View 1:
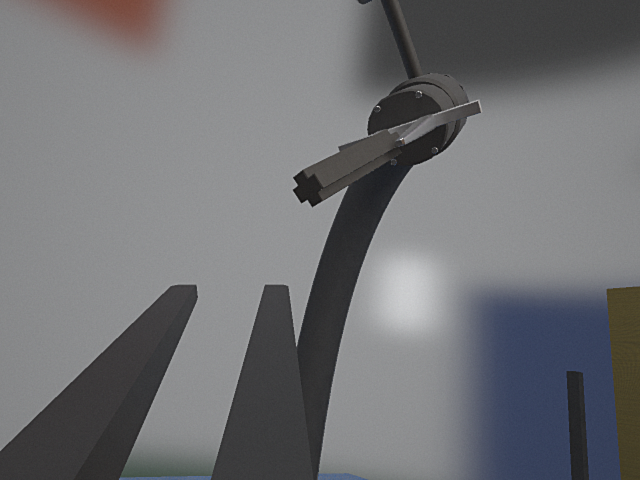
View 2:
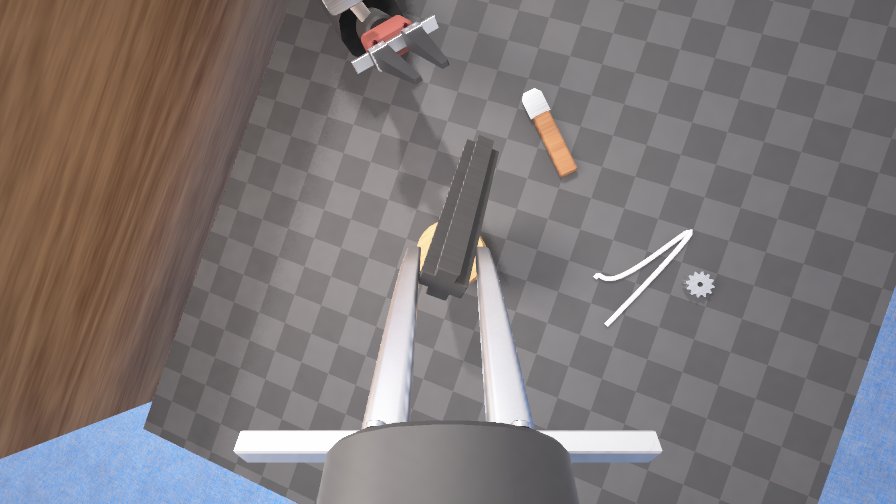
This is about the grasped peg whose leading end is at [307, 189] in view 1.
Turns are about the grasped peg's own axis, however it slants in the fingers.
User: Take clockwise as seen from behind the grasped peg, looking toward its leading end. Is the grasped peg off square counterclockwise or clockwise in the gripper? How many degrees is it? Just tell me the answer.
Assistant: clockwise, 17°
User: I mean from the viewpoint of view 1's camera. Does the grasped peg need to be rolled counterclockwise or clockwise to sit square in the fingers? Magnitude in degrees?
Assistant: clockwise, 17°
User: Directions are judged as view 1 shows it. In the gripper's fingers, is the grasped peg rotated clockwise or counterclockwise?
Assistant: counterclockwise
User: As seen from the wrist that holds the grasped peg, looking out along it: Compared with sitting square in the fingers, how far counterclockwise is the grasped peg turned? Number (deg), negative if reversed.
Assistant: -17
